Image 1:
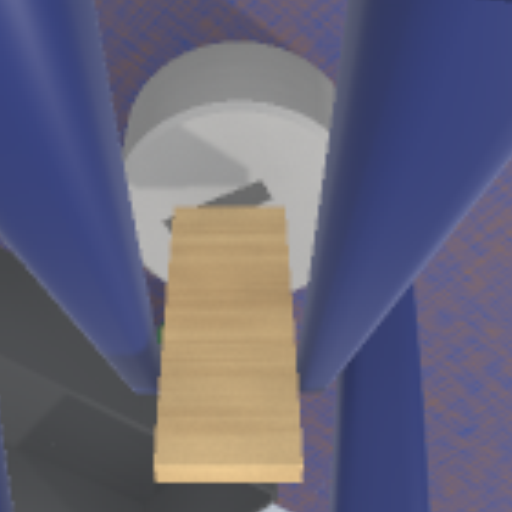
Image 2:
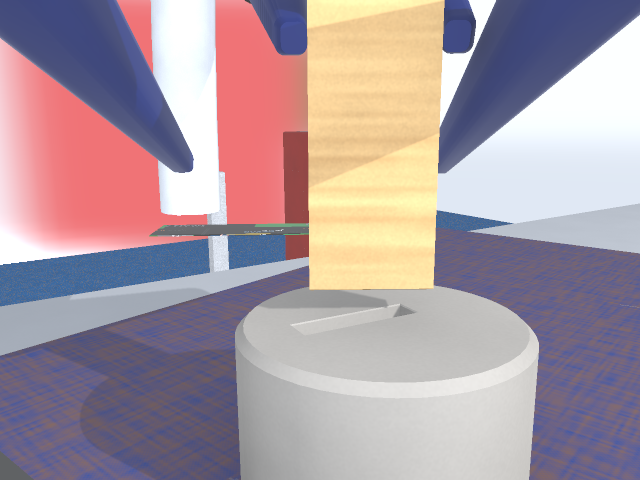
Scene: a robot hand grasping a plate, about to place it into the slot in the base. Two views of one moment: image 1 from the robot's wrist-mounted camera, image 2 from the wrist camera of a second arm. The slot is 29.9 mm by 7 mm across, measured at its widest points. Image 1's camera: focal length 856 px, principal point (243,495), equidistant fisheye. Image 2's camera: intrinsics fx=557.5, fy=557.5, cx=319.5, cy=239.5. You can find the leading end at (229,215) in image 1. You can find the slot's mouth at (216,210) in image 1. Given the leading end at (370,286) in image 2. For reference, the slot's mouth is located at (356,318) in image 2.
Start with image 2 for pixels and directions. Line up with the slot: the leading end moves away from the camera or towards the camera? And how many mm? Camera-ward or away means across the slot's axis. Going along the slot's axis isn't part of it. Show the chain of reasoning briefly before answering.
Image 2: leading end at (370,286), slot at (356,318)
Image 1: leading end at (229,215), slot at (216,210)
Let g be the gap along the axis, d the offset away from image 2's camera, and s the offset to the right in image 2
s ≈ 3.2 mm
In image 2 it looks 7.5 mm out along the axis: 0.94 g + 0.34 d = 7.5
In image 1 it looks 1.1 mm out along the axis: 0.59 g - 0.81 d + 0.04 s = 1.1
Solving: g = 6.7 mm, d = 3.7 mm
=> 3.7 mm towards
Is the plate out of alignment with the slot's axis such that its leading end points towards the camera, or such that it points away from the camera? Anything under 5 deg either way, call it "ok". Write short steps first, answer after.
If it were straight, the plate would be seen about 73° from end-on
It's seen about 73° from end-on
Its rear end leans 73 - 73 = 0°
=> ok
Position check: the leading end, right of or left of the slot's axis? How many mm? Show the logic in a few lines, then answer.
Leading end at (370,286), slot at (356,318)
Gap along the axis ≈ 6.7 mm
Pushed straight in, it lands at (369,313)
Its miss has a component of 13.8 px right
Scale that way ≈ 4.25 px/mm
Offset = 13.8 / 4.25 = 3.2 mm
=> 3.2 mm right
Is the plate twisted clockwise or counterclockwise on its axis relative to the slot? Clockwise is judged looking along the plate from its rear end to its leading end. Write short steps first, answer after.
Across its leading end, its midline runs from (309,286) to (430,285)
Matched to the slot, that would run from (316,295) to (418,278)
So it's rolled about 27° clockwise
=> clockwise
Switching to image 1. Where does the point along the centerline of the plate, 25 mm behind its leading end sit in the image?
(229,276)
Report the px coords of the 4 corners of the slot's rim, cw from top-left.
(161,221), (261,180), (272,199), (174,239)
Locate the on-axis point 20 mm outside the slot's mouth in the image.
(215,256)
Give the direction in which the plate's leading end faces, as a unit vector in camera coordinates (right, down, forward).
[-0.01, -0.82, 0.57]
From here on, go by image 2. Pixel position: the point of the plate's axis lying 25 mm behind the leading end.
(371,180)
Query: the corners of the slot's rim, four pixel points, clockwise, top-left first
(291,324), (399,304), (417,312), (305,334)
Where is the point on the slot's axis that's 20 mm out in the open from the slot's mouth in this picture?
(356,234)
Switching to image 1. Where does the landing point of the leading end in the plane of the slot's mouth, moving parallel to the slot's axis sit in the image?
(229,200)
